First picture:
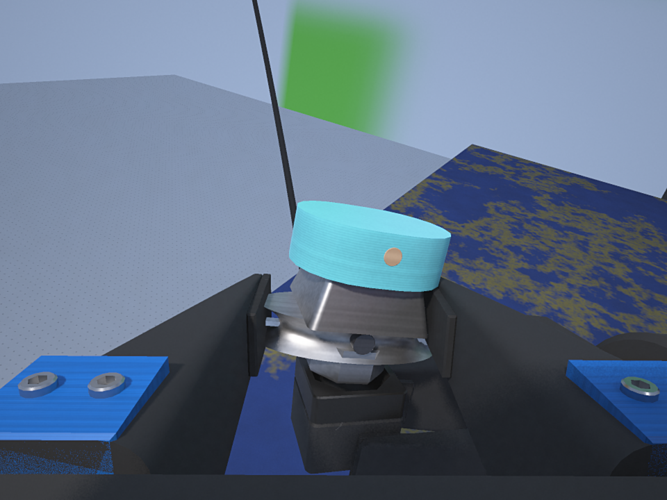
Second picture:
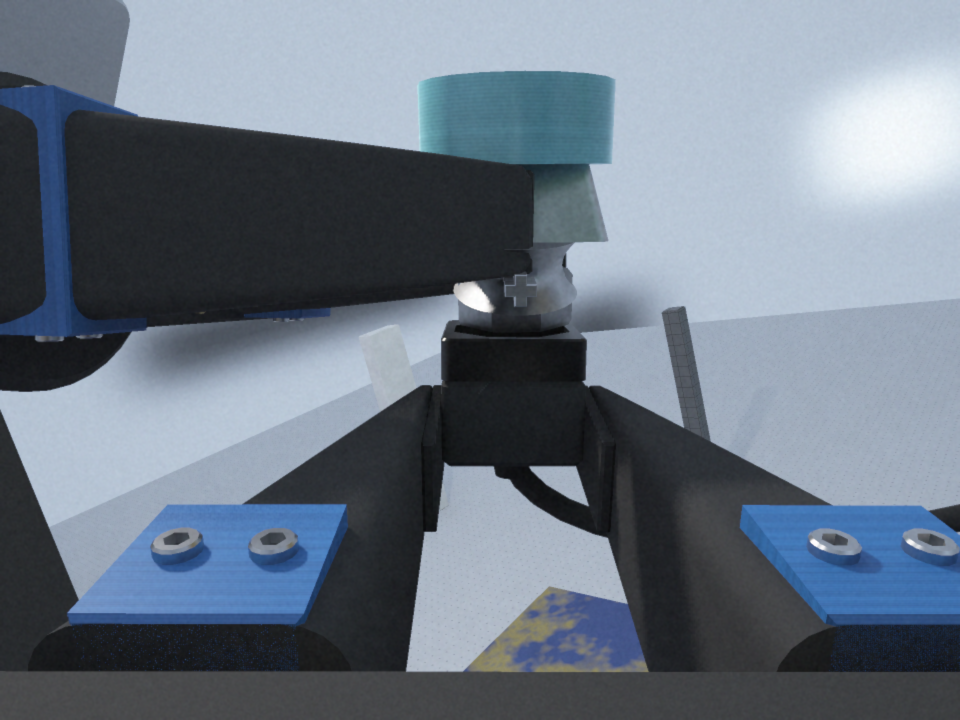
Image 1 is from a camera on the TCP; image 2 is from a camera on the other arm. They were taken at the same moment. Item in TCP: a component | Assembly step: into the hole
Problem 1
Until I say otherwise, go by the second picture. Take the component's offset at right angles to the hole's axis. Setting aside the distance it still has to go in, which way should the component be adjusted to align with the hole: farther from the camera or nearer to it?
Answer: Nearer
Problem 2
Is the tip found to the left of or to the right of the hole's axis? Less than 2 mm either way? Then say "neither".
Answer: neither
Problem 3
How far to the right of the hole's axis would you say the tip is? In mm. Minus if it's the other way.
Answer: +0.6
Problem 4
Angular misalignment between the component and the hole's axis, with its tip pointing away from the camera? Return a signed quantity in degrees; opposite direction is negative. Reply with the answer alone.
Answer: +5
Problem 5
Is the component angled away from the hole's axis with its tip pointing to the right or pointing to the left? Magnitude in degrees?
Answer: 0°
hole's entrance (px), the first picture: (348, 369)
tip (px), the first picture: (342, 364)
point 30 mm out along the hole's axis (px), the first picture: (361, 269)
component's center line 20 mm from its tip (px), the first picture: (356, 299)
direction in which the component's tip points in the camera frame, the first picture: [-0.19, 0.95, 0.24]
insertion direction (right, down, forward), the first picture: [-0.10, 0.96, 0.25]
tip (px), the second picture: (514, 320)
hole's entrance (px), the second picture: (511, 328)
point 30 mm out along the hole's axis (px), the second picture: (512, 169)
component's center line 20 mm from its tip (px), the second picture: (514, 217)
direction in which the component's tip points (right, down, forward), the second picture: [0.01, 0.96, 0.28]
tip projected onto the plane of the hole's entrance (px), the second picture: (513, 327)
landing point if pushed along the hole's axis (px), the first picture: (341, 368)
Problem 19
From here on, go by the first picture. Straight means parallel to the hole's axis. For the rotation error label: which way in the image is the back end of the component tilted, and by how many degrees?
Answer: Right, 5°
